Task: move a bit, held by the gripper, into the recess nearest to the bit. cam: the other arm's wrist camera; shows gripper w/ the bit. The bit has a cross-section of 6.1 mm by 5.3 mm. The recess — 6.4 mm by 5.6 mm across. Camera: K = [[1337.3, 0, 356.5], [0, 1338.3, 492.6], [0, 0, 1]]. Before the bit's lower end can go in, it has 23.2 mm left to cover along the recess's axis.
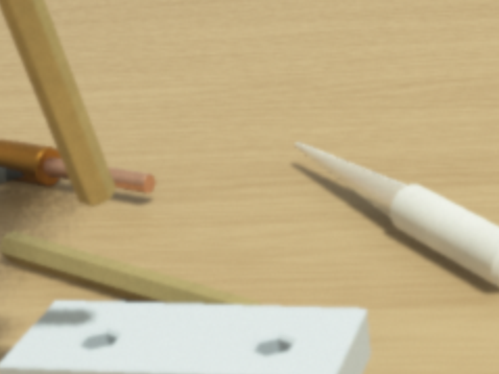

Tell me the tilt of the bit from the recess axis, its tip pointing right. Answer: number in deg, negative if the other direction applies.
9
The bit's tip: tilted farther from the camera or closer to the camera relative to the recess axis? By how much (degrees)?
Farther, 8 degrees
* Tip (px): (98, 197)
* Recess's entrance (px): (98, 338)
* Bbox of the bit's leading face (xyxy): [80, 186, 116, 207]
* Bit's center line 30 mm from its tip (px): (26, 14)
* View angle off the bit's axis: 62 degrees
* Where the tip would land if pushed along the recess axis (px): (125, 330)
